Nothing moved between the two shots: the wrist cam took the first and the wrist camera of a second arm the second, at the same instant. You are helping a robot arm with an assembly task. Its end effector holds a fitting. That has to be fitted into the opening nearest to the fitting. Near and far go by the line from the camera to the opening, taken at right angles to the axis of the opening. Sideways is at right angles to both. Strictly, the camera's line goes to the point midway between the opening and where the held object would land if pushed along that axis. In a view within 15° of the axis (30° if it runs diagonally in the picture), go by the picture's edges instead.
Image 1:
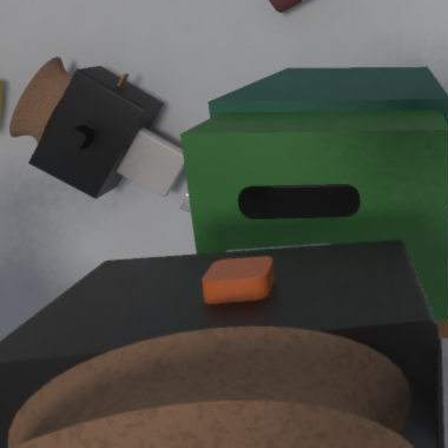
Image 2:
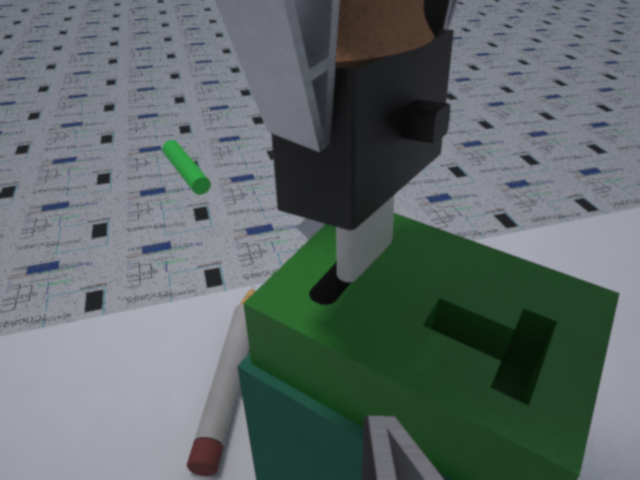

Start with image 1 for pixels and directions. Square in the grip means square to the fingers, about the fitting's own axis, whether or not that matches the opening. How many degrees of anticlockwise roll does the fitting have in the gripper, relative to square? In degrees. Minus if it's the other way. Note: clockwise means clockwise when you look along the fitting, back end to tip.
0.9
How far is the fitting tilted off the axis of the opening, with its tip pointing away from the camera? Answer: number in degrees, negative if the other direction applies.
8.6
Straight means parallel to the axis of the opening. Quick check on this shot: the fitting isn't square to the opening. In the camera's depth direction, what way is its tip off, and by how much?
Away from the camera, 8.6°
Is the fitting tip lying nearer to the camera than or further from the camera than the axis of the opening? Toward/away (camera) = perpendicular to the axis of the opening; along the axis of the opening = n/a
further
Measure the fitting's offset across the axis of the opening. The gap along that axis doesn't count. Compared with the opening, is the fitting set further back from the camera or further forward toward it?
Further back
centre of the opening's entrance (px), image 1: x=299, y=201
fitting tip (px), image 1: x=279, y=256
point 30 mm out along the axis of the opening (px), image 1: x=274, y=249
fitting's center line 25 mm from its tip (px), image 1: x=265, y=298
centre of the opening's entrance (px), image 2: x=342, y=273
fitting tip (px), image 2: x=366, y=258
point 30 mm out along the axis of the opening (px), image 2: x=346, y=200
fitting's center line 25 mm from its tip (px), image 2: x=367, y=184
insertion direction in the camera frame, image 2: [-0.01, 0.77, 0.63]
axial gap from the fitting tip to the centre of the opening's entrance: 14 mm
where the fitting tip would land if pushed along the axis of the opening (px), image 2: x=363, y=289
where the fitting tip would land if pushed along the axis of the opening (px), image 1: x=290, y=234
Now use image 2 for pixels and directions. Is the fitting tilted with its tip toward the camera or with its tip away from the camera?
It's tilted 8.5° with its tip toward the camera.
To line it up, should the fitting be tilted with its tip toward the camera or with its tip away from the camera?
Tilt it 8.5° with its tip away from the camera.
